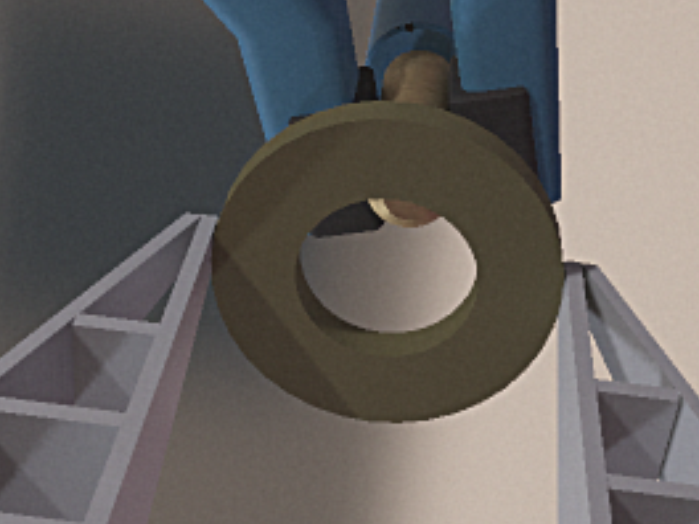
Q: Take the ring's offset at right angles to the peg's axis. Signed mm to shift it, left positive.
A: -1 mm
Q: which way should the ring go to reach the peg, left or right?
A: right
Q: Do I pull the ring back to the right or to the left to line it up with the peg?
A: right
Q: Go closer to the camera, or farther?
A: Closer.
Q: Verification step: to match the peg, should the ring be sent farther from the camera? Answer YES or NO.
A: NO
